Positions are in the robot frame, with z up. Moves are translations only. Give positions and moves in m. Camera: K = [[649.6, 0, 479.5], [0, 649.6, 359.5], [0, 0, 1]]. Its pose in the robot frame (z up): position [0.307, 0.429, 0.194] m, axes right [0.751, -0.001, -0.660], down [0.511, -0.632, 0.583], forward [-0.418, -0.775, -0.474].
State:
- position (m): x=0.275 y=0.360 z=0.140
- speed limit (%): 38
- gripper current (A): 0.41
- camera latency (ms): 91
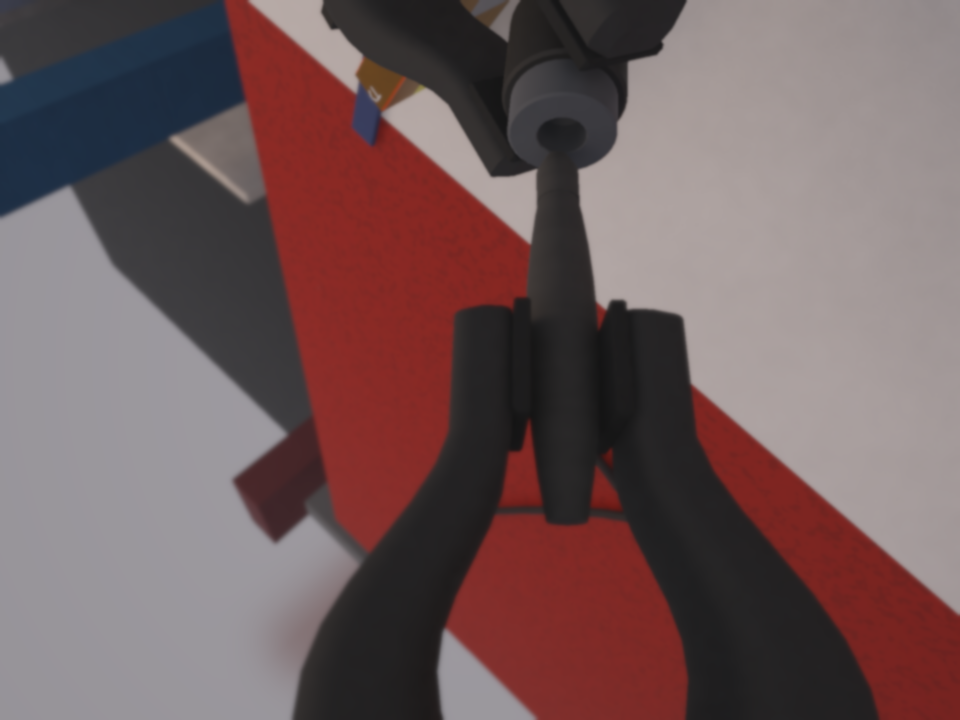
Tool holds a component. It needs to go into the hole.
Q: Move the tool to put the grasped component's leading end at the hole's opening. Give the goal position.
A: x=0.275 y=0.364 z=0.140
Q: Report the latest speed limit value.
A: 38%
